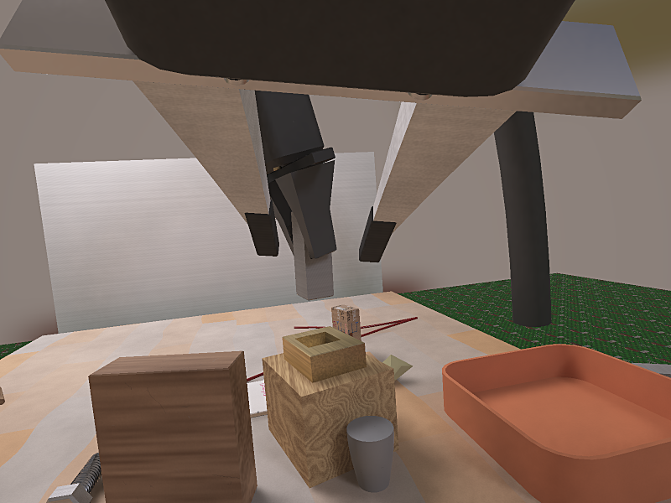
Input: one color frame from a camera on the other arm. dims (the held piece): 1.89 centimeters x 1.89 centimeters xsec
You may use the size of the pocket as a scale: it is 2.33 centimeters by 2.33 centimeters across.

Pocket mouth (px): (317, 339)
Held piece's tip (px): (314, 295)
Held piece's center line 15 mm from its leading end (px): (313, 273)
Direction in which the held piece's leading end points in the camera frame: [0.05, 0.99, 0.15]
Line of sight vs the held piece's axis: 75°
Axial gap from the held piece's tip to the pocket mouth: 28.9 mm
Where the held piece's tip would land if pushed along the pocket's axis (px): (318, 337)
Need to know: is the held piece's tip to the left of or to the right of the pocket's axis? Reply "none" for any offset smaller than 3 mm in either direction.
none
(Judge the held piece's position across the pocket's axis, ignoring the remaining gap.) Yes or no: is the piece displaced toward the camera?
No
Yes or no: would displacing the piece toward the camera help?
Yes
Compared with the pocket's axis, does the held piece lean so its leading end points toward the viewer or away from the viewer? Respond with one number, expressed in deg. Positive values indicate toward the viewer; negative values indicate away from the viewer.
-3
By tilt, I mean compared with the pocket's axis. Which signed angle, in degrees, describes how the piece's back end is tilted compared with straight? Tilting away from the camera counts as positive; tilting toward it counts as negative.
-3°
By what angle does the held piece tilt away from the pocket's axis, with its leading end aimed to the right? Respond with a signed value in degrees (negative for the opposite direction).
-1
